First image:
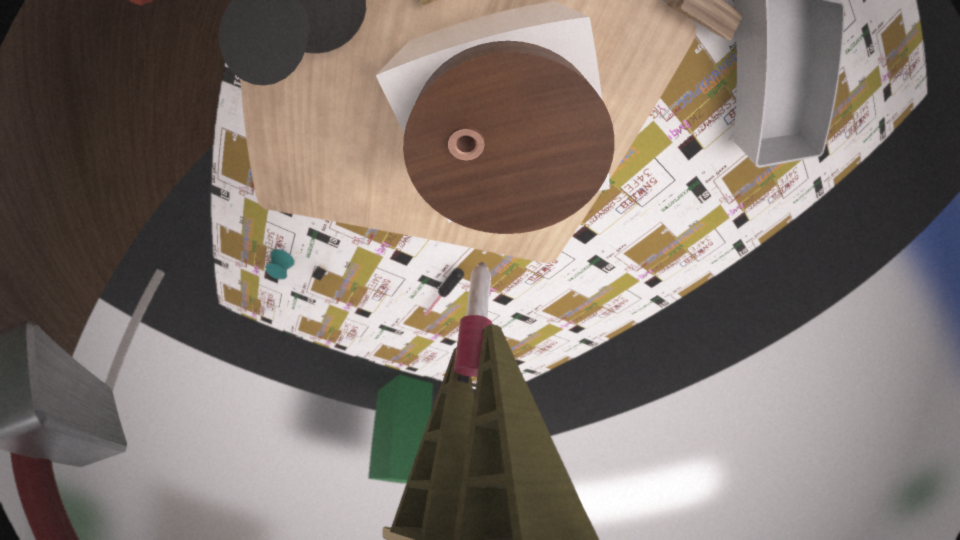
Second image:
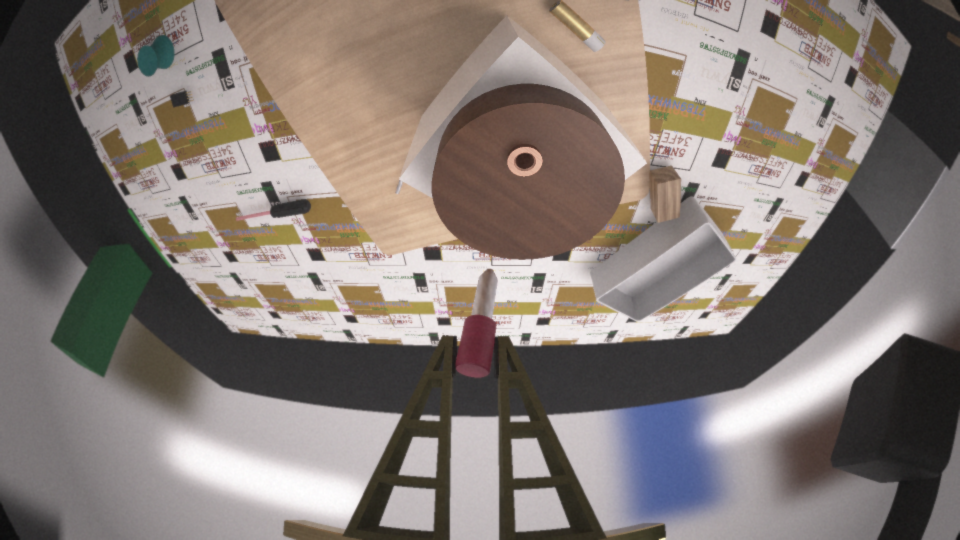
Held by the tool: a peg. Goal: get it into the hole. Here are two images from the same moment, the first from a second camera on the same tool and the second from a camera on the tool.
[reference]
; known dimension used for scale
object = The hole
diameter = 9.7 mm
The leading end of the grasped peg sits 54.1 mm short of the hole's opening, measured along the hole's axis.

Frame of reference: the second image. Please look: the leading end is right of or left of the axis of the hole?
left

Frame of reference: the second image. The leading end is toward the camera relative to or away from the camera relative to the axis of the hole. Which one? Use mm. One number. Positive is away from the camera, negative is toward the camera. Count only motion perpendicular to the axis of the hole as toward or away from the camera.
+20.3

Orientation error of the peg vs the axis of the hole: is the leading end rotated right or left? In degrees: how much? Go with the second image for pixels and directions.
right, 8°

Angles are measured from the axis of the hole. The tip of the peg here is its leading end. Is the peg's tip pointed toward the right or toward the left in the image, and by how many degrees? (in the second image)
Toward the right, 8°
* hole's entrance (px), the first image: (466, 145)
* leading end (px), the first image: (482, 264)
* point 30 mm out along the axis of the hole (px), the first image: (463, 178)
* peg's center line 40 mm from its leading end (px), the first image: (473, 352)
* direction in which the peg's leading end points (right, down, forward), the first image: [0.08, -0.84, 0.53]
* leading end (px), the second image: (489, 270)
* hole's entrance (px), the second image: (524, 162)
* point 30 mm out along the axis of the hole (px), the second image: (531, 197)
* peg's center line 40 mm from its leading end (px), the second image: (475, 352)
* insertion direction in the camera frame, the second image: [-0.01, -0.78, 0.63]
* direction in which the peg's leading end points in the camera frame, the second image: [0.14, -0.77, 0.63]
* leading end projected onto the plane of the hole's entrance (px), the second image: (488, 195)
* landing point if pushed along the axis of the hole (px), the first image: (482, 189)
